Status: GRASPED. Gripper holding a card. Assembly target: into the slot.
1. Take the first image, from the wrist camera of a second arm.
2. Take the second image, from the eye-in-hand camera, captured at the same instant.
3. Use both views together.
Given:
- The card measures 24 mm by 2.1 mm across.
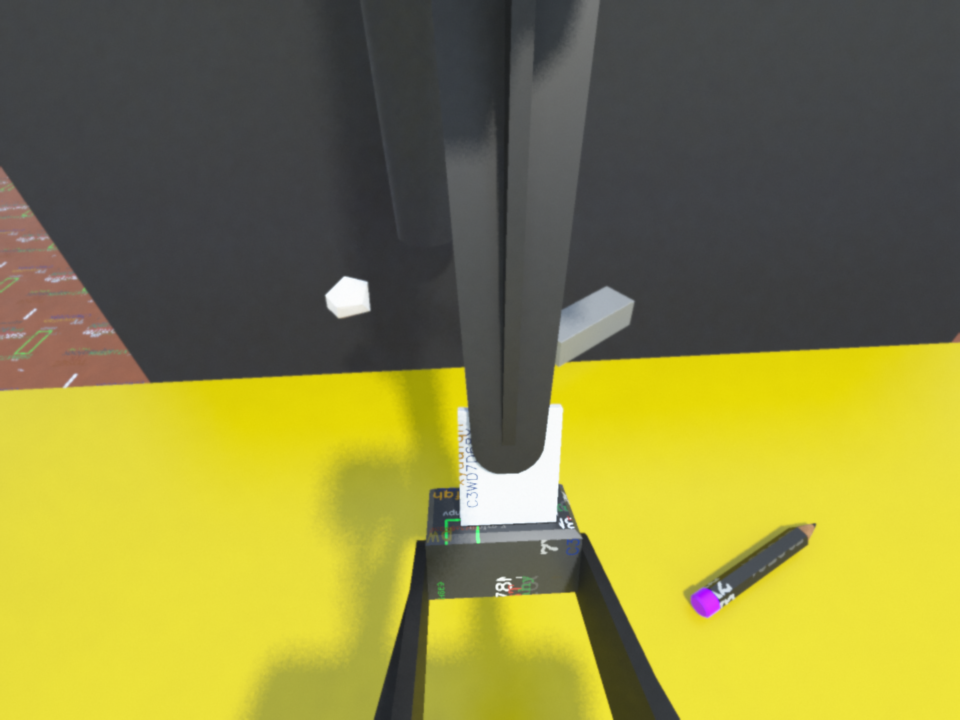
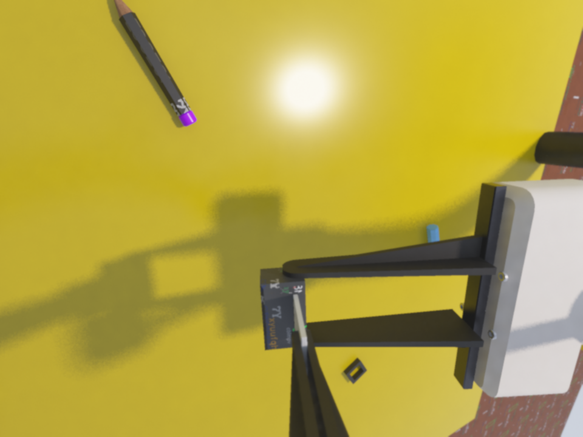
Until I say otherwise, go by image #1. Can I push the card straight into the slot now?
Yes. It's lined up and straight, so slide it straight in.
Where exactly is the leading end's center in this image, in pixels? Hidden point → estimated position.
(508, 521)
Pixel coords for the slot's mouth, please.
(508, 521)
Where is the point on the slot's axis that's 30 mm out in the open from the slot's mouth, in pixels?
(509, 416)
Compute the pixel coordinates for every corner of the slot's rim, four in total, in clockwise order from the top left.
(460, 520), (554, 516), (556, 522), (460, 527)
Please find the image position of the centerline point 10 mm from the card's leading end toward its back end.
(508, 488)
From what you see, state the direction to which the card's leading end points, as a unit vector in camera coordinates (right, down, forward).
[0.01, 0.94, 0.35]
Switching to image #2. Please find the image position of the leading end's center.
(296, 315)
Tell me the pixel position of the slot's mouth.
(296, 315)
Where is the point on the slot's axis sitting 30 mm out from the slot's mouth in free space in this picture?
(304, 359)
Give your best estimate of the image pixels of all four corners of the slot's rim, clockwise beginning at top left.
(292, 294), (297, 293), (299, 335), (294, 335)
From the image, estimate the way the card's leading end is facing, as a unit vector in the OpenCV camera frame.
[-0.09, -0.27, 0.96]
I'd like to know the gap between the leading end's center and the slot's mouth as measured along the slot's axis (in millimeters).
0.1 mm
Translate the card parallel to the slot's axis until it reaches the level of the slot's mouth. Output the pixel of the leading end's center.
(296, 315)
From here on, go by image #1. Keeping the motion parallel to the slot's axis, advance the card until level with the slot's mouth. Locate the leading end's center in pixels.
(508, 521)
